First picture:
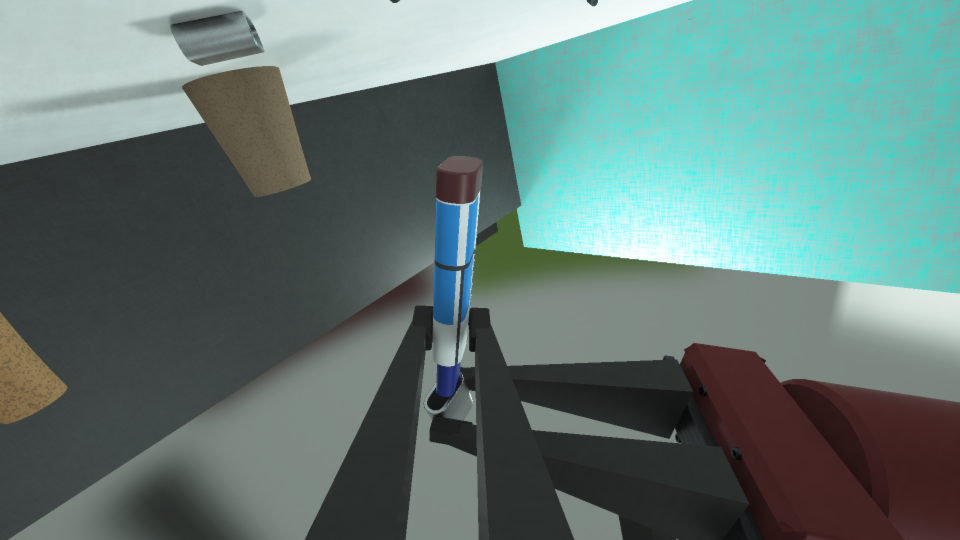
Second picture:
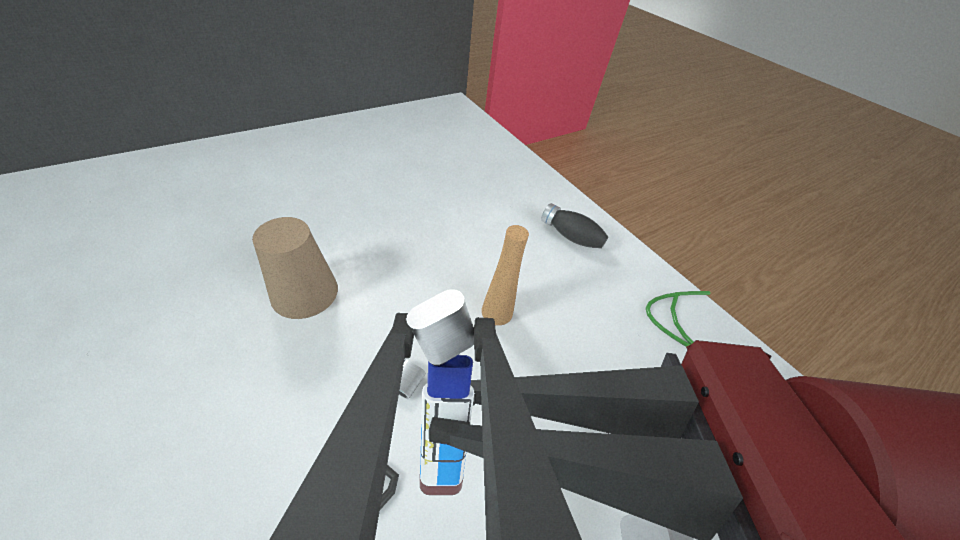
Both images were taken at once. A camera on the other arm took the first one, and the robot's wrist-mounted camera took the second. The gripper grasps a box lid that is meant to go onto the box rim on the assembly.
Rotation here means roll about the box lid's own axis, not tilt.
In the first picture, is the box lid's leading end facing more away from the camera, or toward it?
toward

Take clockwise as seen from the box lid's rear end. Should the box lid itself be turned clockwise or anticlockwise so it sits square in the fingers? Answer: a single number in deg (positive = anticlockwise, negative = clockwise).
-27

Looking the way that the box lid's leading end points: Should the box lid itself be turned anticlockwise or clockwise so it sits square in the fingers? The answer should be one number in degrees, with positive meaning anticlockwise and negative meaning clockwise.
-27

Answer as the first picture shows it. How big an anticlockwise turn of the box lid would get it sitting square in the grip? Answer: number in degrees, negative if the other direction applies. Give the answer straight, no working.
+27

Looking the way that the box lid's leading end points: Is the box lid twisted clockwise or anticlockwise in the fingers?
anticlockwise
